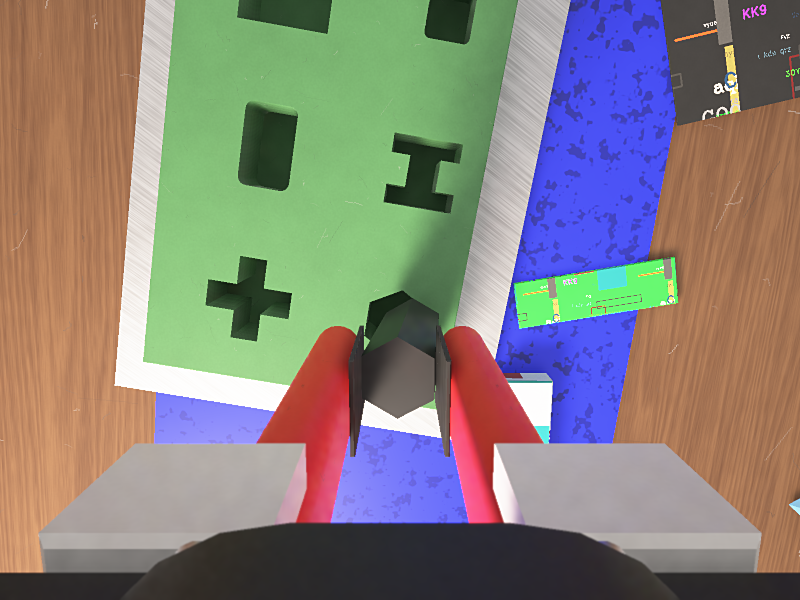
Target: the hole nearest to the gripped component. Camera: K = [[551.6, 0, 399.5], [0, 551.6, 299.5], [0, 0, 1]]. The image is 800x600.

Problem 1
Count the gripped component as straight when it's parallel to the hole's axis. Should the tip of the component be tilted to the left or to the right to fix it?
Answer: The tip should be tilted to the left.
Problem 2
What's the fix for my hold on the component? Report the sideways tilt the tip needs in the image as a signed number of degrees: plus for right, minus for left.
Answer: -5°
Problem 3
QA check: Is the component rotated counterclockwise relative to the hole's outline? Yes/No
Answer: Yes
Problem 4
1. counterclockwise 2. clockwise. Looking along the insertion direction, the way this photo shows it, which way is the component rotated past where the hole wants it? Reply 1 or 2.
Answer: 1
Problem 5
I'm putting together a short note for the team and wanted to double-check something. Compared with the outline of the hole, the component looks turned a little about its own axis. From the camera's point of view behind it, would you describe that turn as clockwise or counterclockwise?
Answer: Counterclockwise
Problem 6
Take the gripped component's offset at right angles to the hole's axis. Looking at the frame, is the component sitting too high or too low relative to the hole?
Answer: Too low
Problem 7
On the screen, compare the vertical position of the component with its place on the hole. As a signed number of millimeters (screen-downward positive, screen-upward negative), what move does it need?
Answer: -1 mm
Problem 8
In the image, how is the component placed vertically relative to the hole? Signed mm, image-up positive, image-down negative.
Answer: -1 mm
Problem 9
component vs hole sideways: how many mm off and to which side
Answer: 6 mm, right
